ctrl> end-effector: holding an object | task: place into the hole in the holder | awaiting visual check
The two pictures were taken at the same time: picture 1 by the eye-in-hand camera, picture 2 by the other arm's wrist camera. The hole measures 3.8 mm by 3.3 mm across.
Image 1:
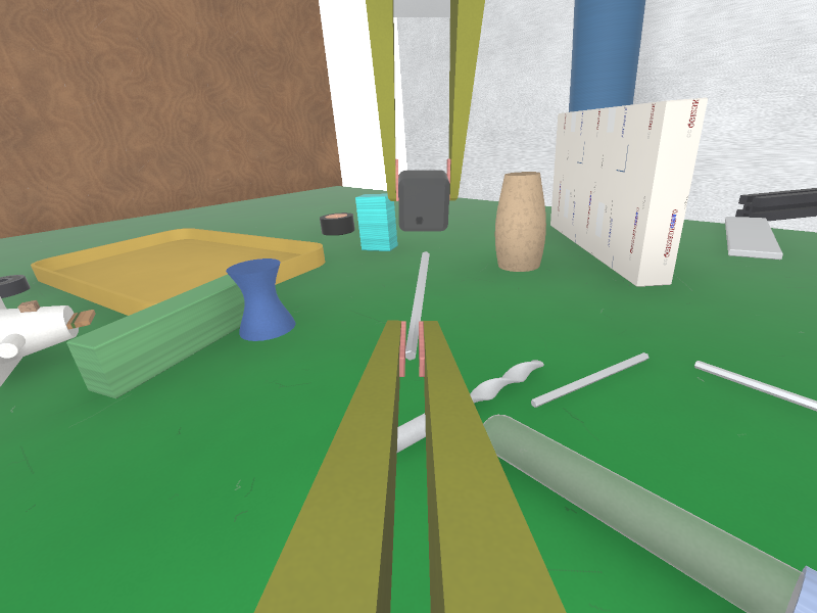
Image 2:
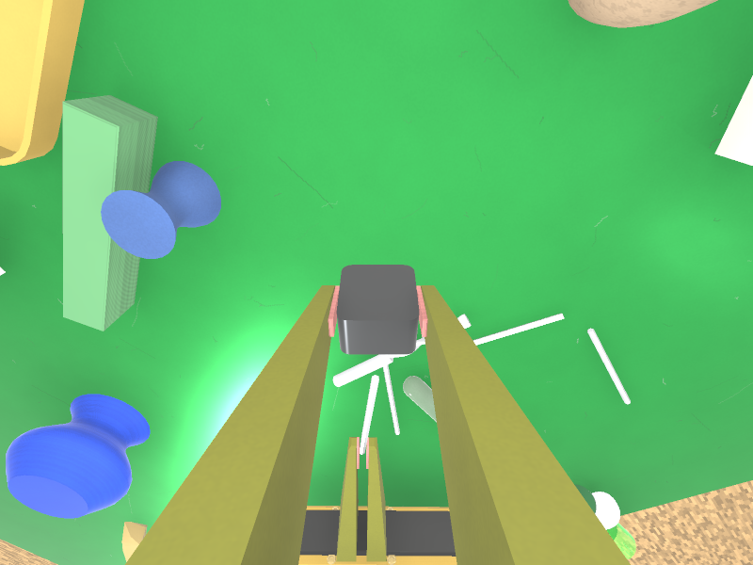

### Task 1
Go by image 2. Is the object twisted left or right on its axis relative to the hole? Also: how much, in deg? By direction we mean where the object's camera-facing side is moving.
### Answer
Unclear from this view: probably between 48° left and 13° left. A closer look or another angle would help.
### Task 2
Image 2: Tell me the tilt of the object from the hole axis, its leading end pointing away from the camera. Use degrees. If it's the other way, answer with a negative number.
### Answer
+1
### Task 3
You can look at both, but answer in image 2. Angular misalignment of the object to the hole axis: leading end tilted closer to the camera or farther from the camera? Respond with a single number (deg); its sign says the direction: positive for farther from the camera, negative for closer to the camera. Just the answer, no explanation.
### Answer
+1
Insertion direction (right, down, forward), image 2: [0.00, -0.76, -0.65]
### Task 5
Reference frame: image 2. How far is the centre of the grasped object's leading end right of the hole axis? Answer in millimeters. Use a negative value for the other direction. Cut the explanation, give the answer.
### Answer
+1
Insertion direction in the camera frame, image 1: [-0.01, -0.54, 0.84]
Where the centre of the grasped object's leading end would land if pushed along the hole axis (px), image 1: (421, 221)
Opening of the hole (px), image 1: (419, 220)
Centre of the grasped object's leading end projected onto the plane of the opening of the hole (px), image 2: (375, 314)
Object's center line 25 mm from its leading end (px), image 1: (420, 288)
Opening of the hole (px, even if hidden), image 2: (371, 315)
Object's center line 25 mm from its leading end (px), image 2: (368, 413)
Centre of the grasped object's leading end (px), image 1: (425, 255)
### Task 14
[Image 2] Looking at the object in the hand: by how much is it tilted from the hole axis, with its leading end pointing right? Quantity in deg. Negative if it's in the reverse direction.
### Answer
+7
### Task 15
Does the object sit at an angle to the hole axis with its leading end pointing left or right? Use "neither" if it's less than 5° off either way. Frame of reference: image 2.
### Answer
Right
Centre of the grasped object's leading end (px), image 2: (375, 377)
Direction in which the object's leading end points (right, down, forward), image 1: [0.10, -0.52, 0.85]
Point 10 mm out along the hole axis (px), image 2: (372, 336)
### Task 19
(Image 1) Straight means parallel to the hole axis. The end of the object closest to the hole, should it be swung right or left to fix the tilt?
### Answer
It should be swung left.
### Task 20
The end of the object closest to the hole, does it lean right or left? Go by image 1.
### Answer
It leans right.
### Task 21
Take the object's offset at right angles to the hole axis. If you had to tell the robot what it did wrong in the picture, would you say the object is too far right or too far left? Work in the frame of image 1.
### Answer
I'd say it's too far right.
